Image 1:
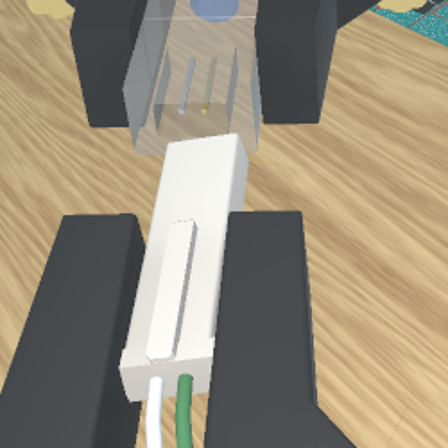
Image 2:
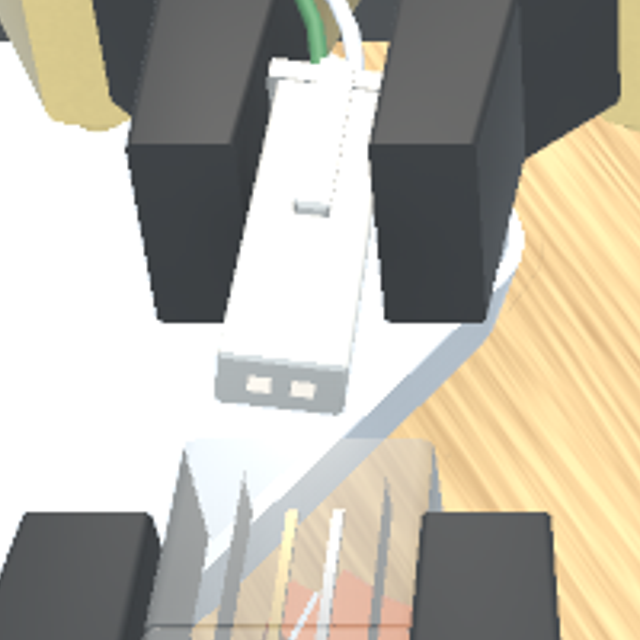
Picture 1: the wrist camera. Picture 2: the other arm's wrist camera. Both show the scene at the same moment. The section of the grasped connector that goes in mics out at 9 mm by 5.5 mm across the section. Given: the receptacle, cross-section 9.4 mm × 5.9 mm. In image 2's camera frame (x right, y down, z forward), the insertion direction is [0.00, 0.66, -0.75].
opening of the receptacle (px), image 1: [191, 120]
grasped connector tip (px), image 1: [208, 151]
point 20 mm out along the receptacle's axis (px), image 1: [165, 248]
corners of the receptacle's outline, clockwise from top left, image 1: [152, 104], [225, 102], [229, 135], [157, 137]
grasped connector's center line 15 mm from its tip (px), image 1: [191, 257]
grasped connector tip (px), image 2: [280, 387]
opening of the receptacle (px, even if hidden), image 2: [318, 493]
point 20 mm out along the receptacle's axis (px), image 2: [353, 255]
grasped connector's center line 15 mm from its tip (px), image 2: [311, 223]
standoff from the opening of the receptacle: 0.0071 m
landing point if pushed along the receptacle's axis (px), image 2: [265, 478]
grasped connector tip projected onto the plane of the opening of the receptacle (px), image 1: [215, 109]
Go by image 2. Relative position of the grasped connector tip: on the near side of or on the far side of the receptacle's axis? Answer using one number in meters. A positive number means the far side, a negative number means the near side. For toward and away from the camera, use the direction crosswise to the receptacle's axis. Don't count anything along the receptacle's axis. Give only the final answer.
-0.0011
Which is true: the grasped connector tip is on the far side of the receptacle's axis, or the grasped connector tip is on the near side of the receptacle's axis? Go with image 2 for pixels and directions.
near side
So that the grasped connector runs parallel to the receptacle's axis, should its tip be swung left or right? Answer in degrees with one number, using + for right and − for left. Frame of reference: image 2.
1
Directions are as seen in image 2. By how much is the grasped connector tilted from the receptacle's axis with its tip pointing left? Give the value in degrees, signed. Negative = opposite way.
1
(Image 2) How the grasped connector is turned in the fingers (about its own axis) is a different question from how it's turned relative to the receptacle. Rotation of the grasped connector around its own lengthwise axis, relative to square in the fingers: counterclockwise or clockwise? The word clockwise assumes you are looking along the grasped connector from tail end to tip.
counterclockwise
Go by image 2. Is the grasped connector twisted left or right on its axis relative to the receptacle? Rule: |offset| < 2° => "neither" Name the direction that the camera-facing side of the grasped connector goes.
right
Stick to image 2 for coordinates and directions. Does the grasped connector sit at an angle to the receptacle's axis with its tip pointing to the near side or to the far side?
near side
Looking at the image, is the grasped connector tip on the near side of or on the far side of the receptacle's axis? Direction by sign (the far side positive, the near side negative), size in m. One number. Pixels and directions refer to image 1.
-0.0025
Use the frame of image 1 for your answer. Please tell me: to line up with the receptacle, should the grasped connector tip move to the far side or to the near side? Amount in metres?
far side, 0.0025 m
